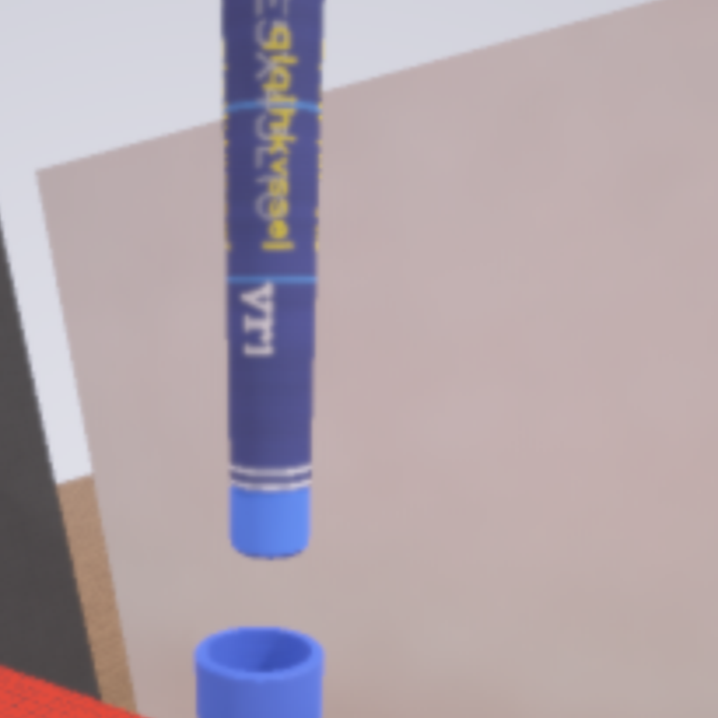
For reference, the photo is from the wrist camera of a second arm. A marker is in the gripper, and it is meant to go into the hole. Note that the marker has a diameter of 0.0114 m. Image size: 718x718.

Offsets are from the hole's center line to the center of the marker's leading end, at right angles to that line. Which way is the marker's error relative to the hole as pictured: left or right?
Right
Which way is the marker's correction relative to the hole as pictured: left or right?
Left
